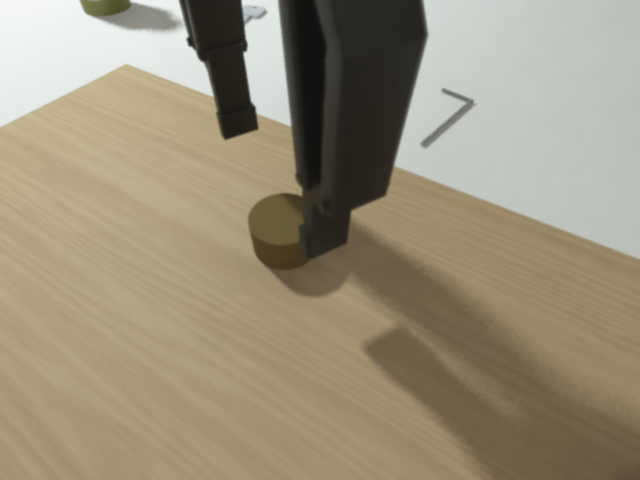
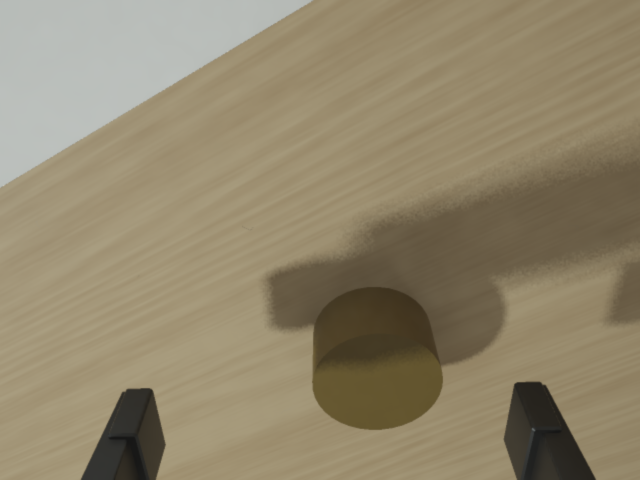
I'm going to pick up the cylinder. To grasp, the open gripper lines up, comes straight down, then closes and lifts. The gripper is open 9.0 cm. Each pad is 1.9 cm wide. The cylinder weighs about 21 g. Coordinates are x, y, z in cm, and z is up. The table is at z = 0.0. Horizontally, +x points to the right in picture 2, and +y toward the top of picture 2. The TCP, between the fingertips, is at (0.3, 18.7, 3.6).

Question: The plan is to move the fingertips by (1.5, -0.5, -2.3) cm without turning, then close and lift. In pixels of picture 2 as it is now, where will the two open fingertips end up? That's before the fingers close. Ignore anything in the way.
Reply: (231, 370) and (535, 365)

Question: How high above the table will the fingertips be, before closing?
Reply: 1.3 cm

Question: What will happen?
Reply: It's held firmly, and lifts cleanly.

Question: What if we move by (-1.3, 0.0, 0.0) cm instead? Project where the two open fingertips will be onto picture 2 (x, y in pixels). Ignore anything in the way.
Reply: (108, 417) and (456, 411)

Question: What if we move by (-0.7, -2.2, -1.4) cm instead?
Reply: (158, 432) and (460, 427)

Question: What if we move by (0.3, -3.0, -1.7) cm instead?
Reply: (197, 443) and (488, 438)

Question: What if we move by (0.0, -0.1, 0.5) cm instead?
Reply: (156, 436) and (512, 431)
